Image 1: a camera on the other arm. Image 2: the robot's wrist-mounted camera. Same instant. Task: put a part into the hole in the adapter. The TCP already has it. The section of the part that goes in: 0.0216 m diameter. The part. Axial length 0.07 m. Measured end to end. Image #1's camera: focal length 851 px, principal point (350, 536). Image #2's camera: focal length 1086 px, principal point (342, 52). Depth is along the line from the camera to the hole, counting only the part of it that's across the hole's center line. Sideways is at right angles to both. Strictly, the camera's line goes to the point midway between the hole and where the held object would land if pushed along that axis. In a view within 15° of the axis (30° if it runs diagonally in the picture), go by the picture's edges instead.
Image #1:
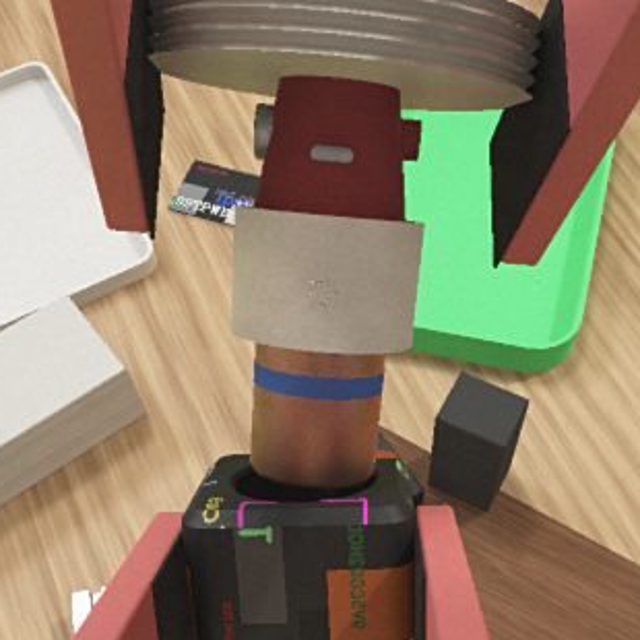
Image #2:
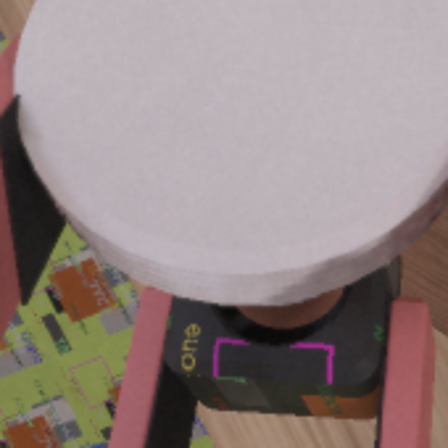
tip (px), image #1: (312, 469)
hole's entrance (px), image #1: (304, 477)
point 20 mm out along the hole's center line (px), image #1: (298, 362)
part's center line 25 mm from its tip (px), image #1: (322, 322)
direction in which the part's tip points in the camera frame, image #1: [-0.09, 0.93, 0.37]
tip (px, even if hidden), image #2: (286, 269)
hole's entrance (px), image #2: (279, 274)
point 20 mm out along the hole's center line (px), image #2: (256, 226)
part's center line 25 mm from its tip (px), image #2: (276, 207)
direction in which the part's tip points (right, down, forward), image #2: [0.02, 0.55, 0.83]
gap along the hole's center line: 1 mm
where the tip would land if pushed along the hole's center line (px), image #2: (287, 272)
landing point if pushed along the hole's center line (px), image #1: (312, 476)
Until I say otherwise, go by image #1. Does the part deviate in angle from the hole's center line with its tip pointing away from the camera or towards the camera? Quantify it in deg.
0°
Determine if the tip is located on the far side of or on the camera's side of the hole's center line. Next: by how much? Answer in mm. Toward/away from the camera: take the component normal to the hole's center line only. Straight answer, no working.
0 mm
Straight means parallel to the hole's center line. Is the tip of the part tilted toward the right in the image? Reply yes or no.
no
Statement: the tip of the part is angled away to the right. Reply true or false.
false
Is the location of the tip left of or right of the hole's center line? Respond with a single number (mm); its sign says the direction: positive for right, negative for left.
+1
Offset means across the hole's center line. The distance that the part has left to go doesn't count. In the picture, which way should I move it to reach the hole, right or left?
left
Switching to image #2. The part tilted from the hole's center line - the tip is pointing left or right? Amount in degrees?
6° left
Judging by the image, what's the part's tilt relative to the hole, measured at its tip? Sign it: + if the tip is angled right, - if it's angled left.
-6°
